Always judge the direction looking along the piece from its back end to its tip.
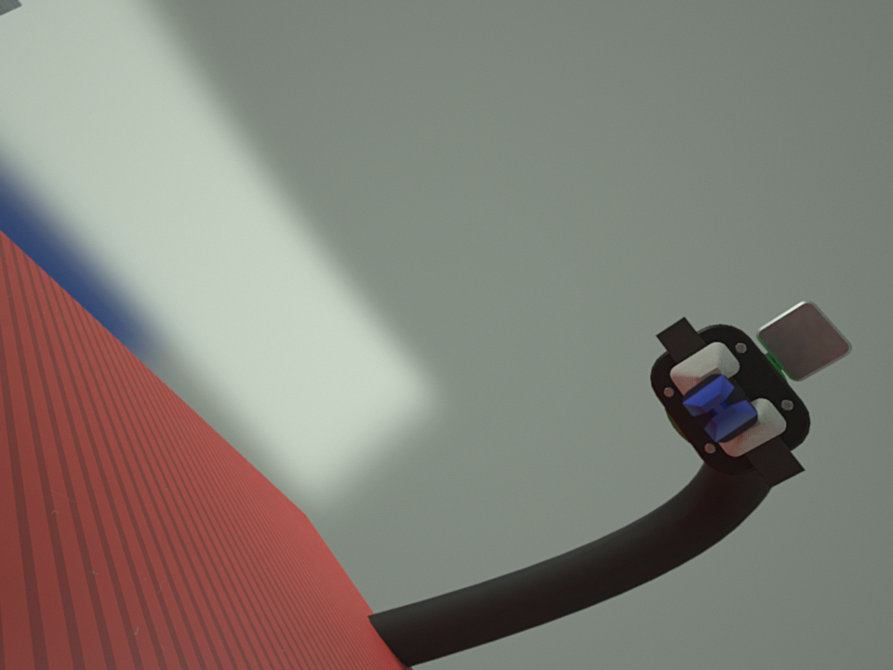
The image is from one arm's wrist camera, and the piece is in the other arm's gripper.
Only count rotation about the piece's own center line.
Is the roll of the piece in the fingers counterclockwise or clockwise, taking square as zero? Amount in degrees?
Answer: 4 degrees clockwise

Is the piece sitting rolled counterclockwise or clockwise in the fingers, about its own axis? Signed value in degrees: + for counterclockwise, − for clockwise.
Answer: -4
